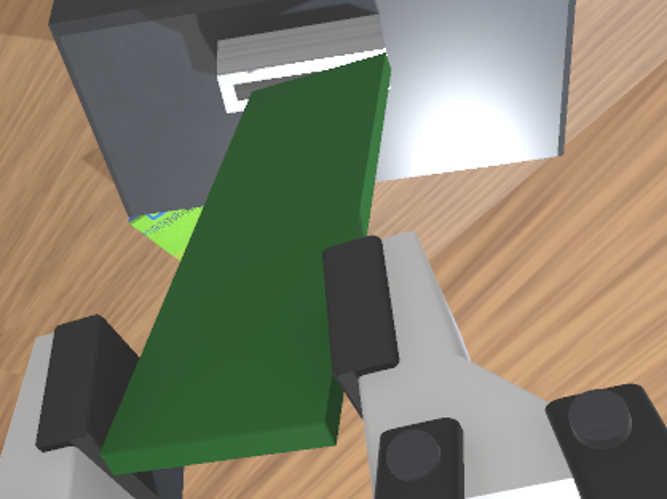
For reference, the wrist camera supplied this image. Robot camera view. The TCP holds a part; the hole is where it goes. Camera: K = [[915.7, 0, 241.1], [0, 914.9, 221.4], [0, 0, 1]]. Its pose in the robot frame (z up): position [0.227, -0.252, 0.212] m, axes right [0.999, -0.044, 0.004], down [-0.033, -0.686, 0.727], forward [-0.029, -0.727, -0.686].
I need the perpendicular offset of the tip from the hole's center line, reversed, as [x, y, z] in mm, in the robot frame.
[-2.6, -4.1, 0.0]
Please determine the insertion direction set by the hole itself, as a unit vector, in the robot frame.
[0.00, 0.00, -1.00]
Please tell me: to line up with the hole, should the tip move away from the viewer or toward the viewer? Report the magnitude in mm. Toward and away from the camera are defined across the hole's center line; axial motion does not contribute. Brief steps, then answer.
Tip at [320, 80], hole at [303, 82]
Gap along the axis ≈ 4.9 mm
Pushed straight in, it lands at [318, 63]
Its miss has a component of 16.7 px toward the viewer
Scale that way ≈ 4.36 px/mm
Offset = 16.7 / 4.36 = 3.8 mm
Answer: 3.8 mm away
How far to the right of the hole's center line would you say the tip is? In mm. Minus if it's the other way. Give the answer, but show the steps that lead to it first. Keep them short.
Tip at [320, 80], hole at [303, 82]
Gap along the axis ≈ 4.9 mm
Pushed straight in, it lands at [318, 63]
Its miss has a component of 16.1 px to the right
Scale that way ≈ 5.47 px/mm
Offset = 16.1 / 5.47 = 2.9 mm
Answer: 2.9
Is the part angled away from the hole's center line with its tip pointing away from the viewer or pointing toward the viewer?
away
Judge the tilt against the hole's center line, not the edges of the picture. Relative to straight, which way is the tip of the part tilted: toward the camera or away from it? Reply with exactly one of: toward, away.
away
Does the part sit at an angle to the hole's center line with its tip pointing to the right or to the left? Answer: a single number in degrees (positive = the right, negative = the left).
10
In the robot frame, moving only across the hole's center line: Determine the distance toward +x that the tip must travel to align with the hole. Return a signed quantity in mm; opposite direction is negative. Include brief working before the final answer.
Move to the right ≈ -2.9 mm, along [1.00, 0.08, 0.00]
Move away from the viewer ≈ 3.8 mm, along [0.08, -1.00, 0.00]
x: -2.9 × 1.0 + 3.8 × 0.08 = -2.6 mm
Answer: -2.6
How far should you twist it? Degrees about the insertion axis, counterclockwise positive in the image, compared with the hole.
-13
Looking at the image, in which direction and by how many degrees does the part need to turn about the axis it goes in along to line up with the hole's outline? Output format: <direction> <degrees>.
clockwise 13
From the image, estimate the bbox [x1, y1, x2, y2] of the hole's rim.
[233, 62, 374, 101]
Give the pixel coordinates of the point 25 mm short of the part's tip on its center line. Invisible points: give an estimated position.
[300, 149]
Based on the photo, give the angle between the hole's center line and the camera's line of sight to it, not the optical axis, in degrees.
38
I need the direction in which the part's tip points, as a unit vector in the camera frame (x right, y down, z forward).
[0.19, -0.56, 0.81]
